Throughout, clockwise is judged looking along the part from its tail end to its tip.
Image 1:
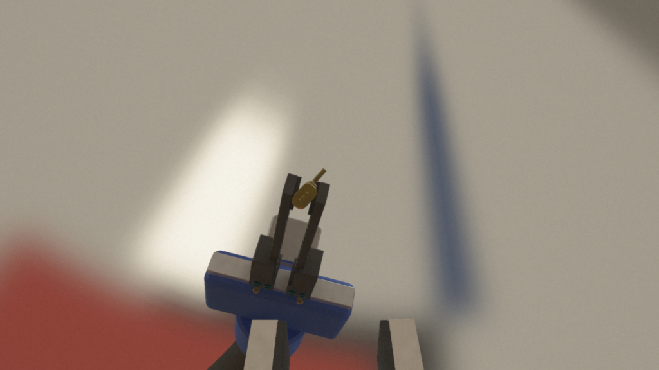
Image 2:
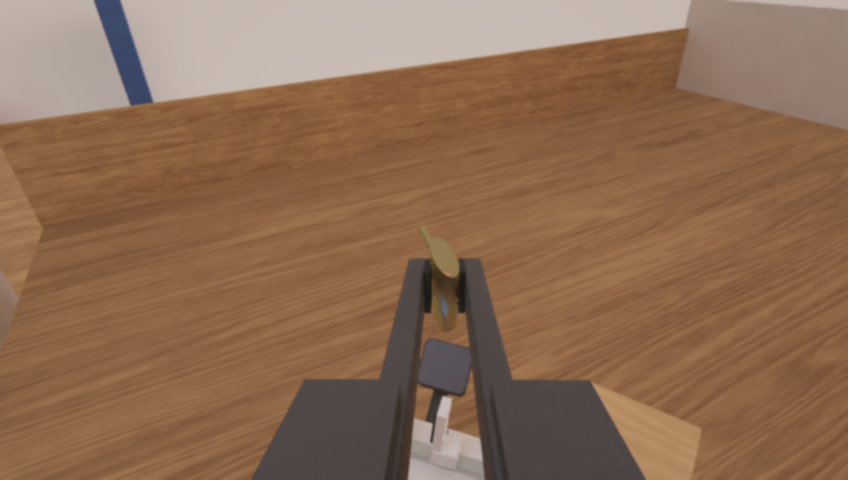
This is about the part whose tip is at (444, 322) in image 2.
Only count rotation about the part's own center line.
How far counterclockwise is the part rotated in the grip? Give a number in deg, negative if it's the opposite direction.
+27
